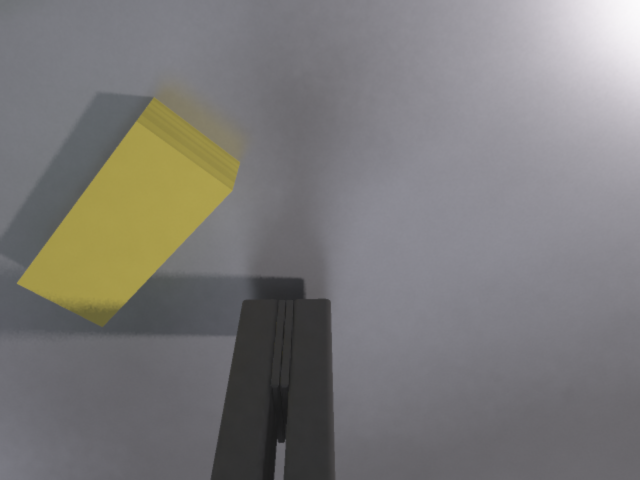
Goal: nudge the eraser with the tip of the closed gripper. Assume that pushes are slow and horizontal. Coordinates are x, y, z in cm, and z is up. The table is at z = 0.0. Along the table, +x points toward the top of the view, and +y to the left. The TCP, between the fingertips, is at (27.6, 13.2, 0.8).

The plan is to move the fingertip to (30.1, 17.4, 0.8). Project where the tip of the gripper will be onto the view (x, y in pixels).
(112, 259)

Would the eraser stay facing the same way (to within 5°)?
No

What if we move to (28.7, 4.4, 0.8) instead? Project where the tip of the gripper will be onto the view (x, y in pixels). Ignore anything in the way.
(629, 302)

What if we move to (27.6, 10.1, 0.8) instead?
(405, 329)
